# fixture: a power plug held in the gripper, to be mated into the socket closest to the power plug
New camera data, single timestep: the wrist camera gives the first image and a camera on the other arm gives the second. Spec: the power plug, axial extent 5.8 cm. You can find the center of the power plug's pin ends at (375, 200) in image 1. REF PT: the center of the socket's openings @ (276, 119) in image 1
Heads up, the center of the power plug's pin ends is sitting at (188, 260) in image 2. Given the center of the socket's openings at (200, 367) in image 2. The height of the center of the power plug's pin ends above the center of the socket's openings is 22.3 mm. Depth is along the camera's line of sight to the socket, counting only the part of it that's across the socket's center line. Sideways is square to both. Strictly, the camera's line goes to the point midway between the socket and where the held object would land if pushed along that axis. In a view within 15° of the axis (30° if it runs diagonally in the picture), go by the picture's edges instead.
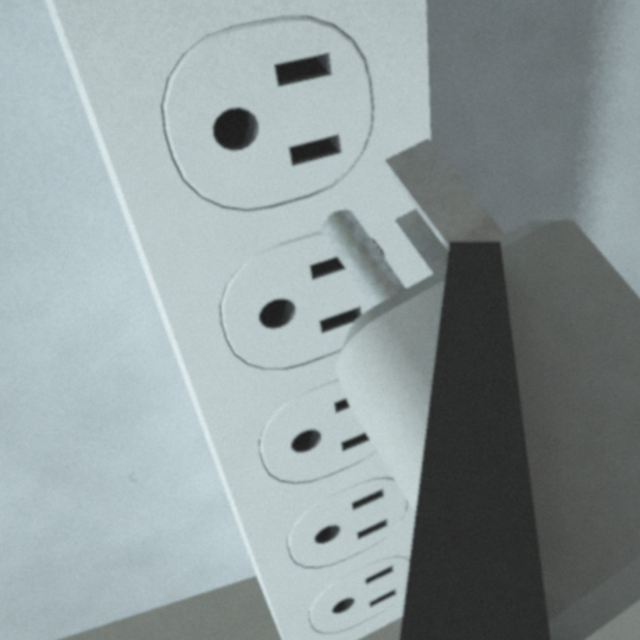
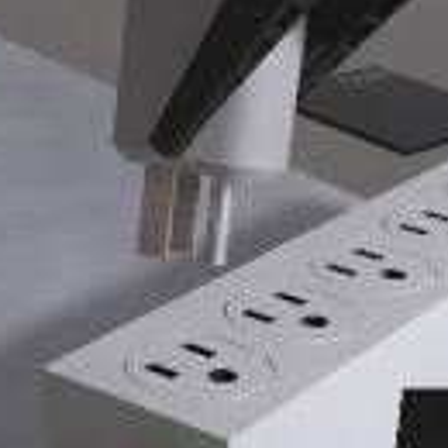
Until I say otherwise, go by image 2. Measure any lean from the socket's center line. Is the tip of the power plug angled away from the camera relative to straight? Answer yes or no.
no

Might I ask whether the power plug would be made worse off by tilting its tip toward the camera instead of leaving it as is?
Yes

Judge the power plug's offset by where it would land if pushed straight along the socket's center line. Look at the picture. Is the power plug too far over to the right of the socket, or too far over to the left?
left

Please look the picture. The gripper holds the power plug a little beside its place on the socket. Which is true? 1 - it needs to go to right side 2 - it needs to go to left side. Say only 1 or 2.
1

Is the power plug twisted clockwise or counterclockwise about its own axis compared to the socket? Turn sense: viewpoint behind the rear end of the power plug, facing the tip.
counterclockwise

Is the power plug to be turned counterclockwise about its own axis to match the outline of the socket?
no

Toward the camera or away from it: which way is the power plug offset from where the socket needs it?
Away

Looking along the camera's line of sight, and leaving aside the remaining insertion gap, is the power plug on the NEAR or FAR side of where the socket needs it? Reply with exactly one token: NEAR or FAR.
FAR

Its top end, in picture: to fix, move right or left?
left
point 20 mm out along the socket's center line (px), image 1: (328, 186)
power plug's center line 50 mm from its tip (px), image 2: (217, 10)
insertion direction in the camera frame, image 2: [-0.10, 0.85, 0.52]
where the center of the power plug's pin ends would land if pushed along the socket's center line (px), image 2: (186, 356)
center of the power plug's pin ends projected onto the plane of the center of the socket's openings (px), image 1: (313, 126)
